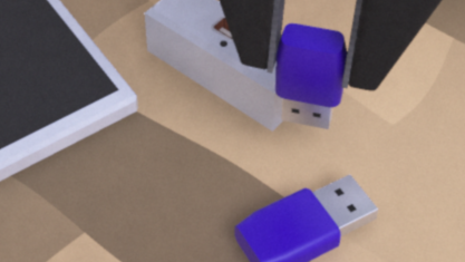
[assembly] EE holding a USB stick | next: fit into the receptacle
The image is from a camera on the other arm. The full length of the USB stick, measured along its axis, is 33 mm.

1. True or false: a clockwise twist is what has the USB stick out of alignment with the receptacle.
False
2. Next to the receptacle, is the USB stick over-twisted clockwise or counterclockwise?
counterclockwise
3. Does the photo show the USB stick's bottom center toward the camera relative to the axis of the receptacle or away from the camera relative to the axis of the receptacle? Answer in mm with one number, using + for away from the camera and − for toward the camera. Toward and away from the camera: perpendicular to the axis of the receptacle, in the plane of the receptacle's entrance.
-28.4
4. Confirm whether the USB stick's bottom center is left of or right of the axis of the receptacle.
Right
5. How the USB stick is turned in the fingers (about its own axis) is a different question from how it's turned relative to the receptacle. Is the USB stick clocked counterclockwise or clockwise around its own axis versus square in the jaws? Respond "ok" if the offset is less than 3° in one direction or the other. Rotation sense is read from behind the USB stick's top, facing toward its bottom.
ok
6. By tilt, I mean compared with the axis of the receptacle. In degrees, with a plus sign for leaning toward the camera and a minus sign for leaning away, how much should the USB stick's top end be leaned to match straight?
-6°
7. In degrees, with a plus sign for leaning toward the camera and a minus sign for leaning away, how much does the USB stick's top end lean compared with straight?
+6°
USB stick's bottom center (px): [306, 118]
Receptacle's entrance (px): [236, 33]
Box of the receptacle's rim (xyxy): [212, 17, 260, 49]
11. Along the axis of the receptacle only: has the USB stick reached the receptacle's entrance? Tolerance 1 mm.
Yes
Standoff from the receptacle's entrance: 0.4 mm
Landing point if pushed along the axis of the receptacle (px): [306, 119]
